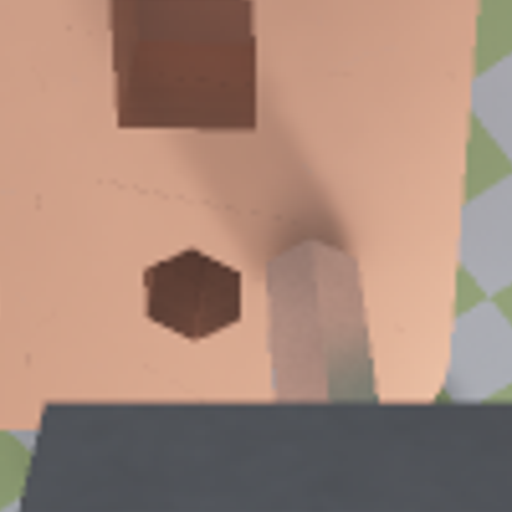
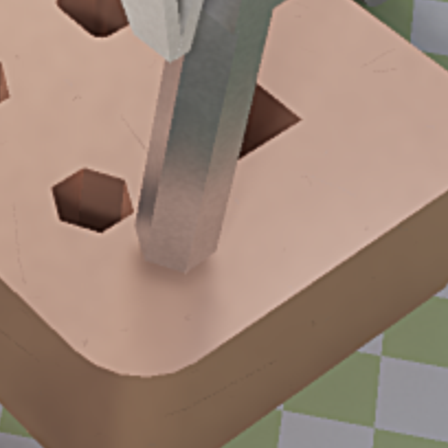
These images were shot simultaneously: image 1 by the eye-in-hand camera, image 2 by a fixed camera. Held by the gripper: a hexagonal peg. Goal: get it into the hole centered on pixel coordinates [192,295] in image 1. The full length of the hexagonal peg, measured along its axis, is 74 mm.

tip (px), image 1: (312, 283)
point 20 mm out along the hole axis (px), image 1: (177, 406)
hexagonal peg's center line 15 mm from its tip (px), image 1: (321, 370)
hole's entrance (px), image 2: (92, 200)
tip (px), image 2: (175, 238)
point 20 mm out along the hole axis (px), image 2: (103, 95)
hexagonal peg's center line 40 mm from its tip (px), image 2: (217, 34)
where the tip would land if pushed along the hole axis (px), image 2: (173, 247)
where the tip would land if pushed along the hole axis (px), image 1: (312, 274)
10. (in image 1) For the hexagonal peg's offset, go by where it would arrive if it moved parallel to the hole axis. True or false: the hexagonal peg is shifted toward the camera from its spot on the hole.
True
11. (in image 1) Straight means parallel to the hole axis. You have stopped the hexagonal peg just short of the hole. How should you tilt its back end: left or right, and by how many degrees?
Left, 4°
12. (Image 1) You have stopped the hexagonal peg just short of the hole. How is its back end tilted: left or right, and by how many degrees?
Right, 4°
